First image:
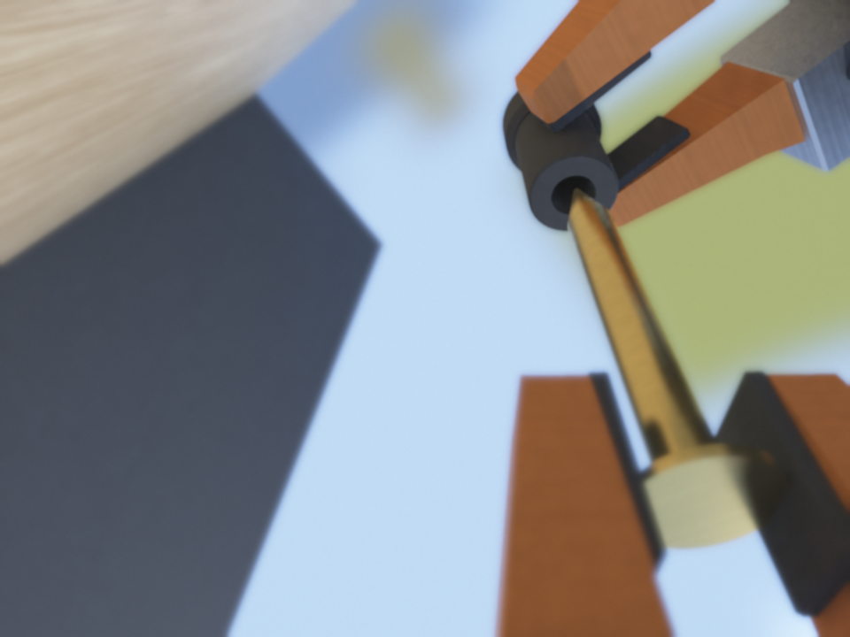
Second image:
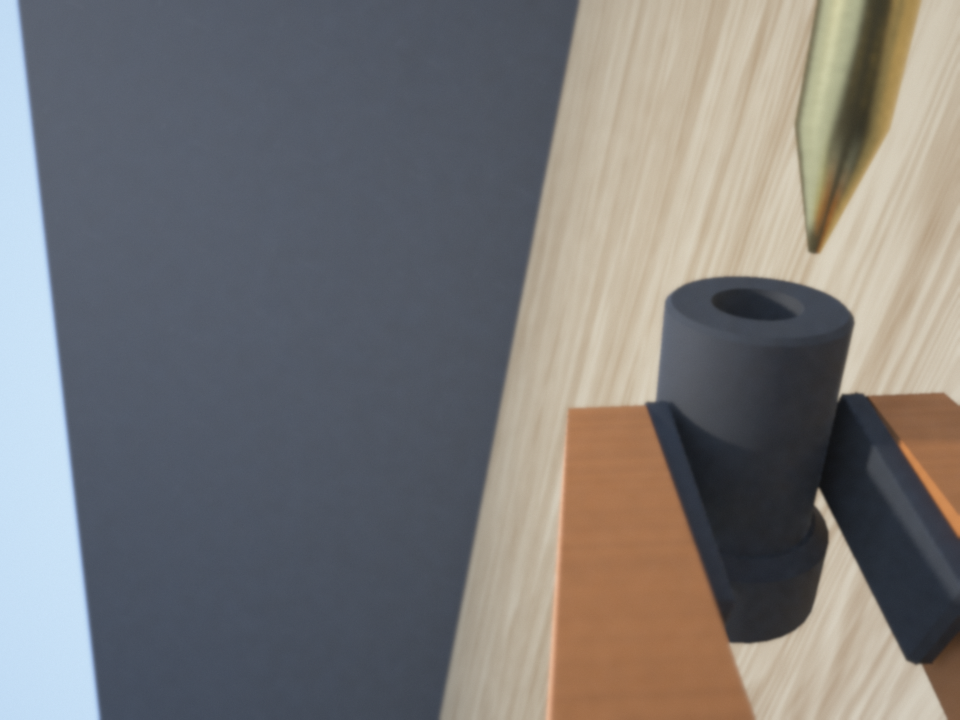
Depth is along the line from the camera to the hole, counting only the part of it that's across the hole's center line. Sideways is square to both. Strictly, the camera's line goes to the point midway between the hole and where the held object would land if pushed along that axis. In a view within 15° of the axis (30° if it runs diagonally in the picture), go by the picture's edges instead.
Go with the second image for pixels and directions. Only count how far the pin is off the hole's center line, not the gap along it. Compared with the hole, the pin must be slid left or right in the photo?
Left
